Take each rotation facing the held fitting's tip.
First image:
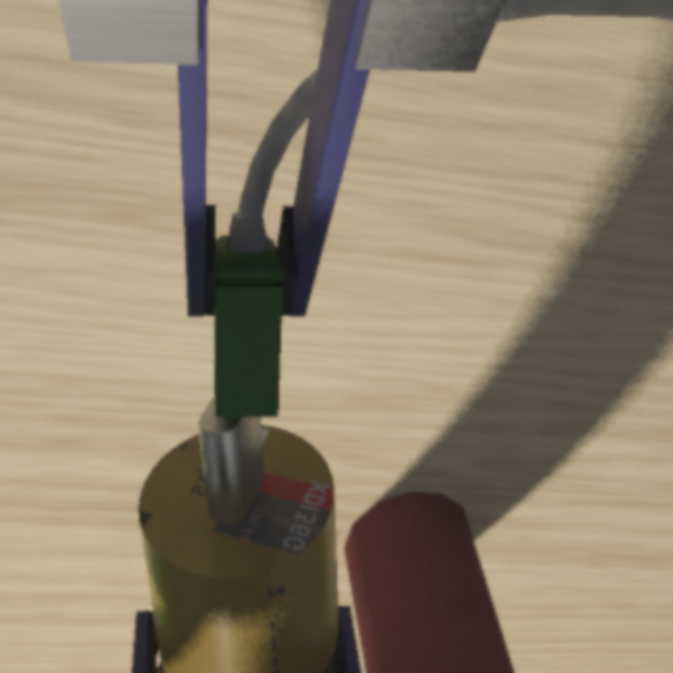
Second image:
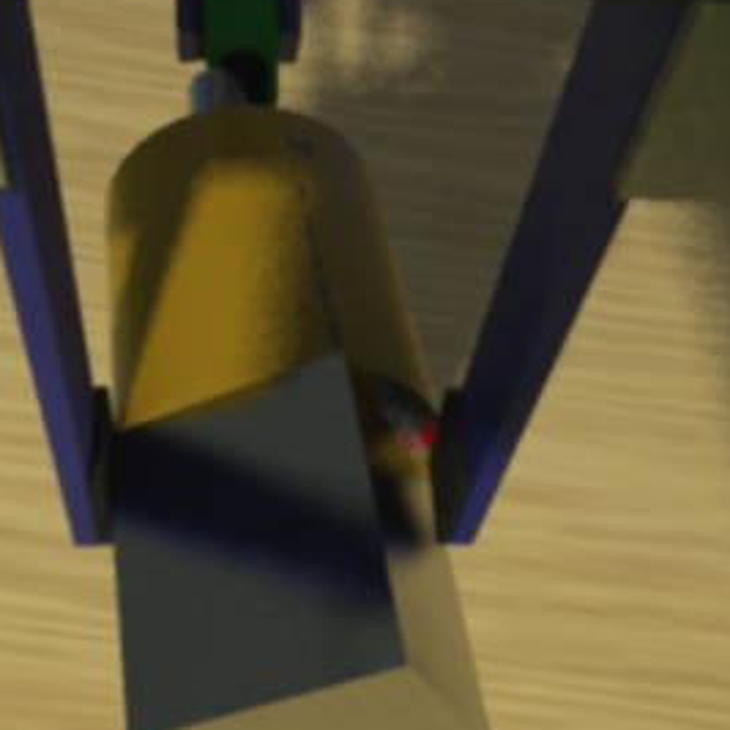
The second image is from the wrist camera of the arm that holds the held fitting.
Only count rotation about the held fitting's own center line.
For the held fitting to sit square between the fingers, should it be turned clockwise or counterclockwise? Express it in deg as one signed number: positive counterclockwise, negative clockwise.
25.4
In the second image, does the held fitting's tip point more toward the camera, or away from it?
away
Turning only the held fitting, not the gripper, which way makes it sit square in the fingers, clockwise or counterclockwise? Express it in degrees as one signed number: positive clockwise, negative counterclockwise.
-25.4
